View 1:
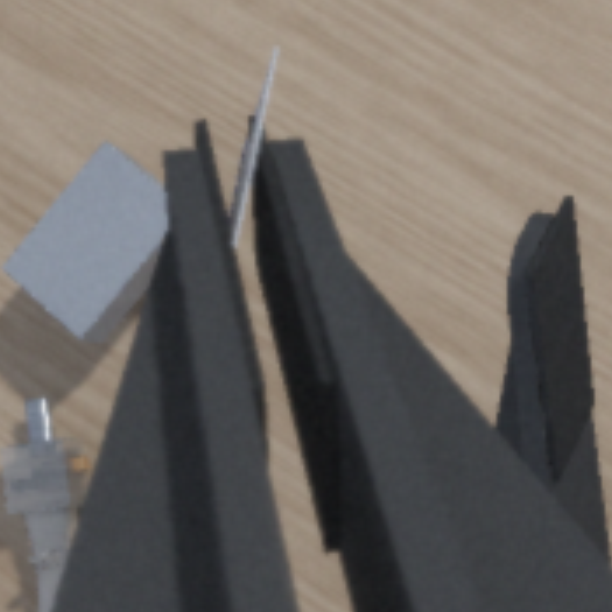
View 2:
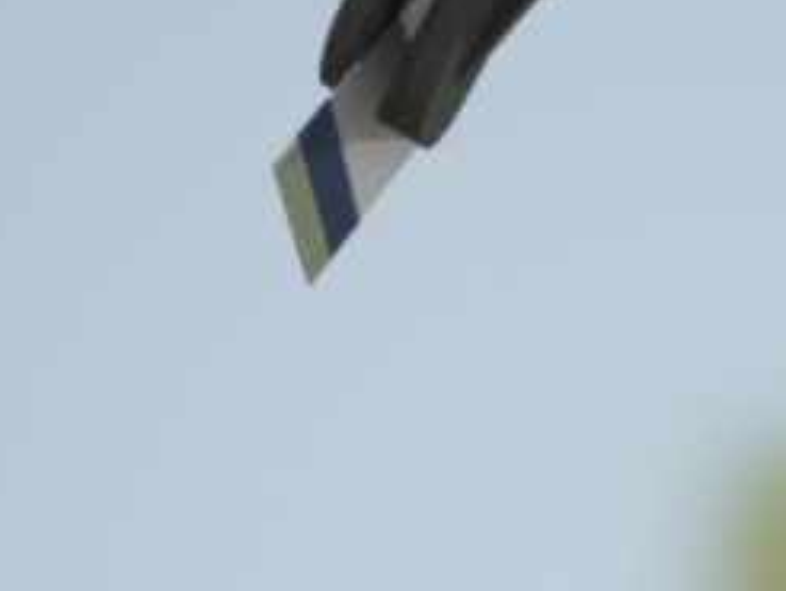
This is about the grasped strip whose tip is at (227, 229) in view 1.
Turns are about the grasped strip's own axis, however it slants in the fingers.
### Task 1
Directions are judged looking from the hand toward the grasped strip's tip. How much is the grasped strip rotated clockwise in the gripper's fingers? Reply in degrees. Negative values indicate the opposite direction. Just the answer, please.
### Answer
18

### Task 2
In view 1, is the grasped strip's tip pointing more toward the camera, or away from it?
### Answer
away

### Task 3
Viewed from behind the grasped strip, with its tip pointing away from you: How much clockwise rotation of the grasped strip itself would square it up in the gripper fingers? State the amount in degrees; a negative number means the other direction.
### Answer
-18
